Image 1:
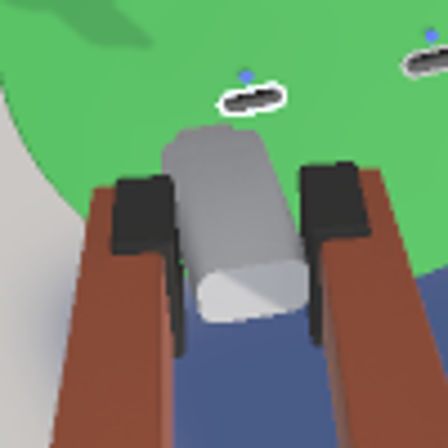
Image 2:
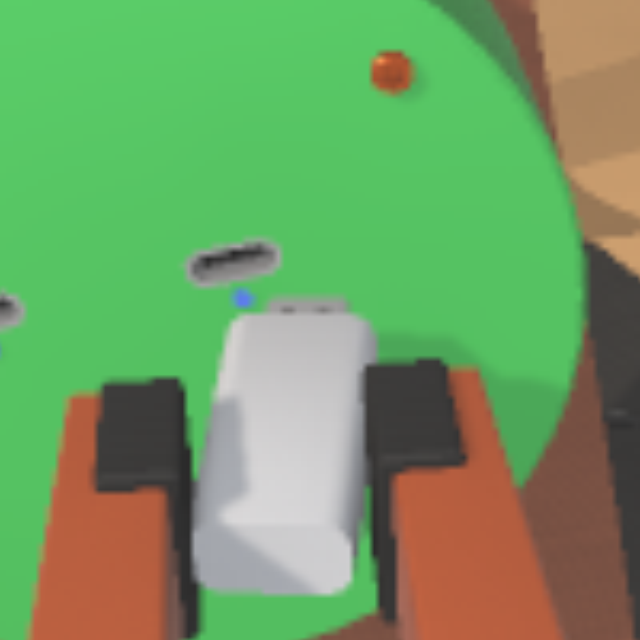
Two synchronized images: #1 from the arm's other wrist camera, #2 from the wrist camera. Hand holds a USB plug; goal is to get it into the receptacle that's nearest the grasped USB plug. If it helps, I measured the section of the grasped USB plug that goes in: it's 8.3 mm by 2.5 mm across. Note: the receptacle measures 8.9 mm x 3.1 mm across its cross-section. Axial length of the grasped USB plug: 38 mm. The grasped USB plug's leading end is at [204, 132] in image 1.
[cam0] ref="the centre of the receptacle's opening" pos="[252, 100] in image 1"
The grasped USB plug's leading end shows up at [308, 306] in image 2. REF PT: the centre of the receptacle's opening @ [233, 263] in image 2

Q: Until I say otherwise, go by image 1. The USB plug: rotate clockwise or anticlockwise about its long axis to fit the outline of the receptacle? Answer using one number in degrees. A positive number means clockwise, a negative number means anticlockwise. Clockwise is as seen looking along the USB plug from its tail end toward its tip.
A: -9
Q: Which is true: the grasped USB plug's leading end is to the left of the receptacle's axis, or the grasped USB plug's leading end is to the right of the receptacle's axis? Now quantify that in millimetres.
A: left, 7.3 mm
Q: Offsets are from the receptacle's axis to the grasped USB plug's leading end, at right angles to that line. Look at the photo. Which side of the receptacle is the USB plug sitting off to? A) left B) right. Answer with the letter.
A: A
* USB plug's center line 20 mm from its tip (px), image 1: [228, 209]
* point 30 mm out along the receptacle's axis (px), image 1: [264, 220]
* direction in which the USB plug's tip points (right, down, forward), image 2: [0.11, -0.44, 0.89]
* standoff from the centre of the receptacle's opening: 8.6 mm
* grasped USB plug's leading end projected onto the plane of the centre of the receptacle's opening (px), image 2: [303, 261]
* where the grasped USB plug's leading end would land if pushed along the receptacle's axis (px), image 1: [203, 101]
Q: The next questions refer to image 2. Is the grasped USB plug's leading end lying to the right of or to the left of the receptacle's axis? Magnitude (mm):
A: right, 7.3 mm
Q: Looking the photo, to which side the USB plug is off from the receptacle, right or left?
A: Right
